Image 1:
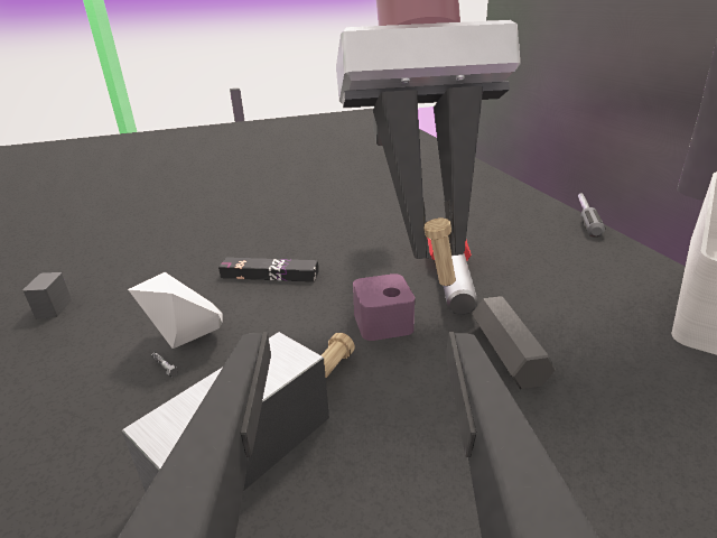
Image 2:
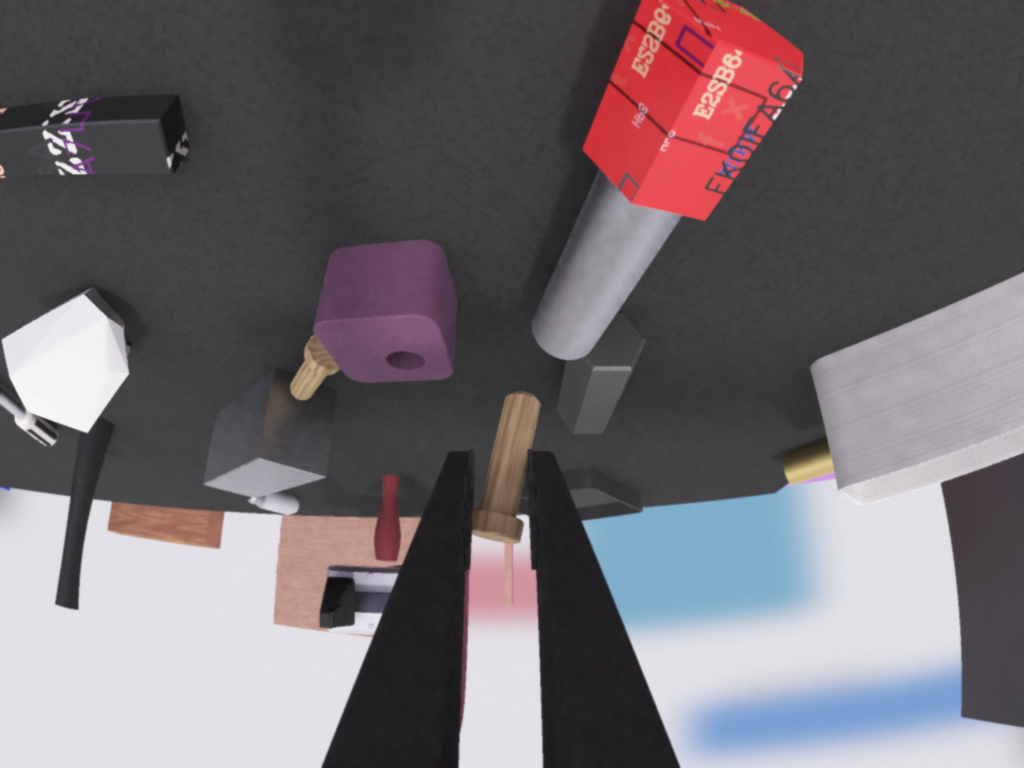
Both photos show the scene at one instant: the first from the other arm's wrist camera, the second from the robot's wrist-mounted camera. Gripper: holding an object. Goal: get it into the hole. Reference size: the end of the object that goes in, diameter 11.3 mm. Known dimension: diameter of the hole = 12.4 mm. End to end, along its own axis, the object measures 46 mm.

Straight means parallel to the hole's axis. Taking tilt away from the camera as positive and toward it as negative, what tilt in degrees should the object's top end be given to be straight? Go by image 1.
+3.6°
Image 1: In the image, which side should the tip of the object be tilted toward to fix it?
Left
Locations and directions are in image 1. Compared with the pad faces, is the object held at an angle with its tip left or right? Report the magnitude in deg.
Right, 12.7 degrees
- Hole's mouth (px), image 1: (391, 292)
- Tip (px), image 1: (448, 282)
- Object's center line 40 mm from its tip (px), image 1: (438, 231)
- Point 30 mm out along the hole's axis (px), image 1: (391, 253)
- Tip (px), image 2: (524, 396)
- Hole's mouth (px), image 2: (405, 360)
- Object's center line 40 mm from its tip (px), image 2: (496, 518)
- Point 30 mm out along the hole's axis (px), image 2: (397, 452)
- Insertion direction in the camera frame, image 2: [0.00, -0.90, 0.43]
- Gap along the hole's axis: 8.4 mm
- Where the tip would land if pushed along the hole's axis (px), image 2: (523, 372)
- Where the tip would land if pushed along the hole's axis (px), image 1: (447, 293)
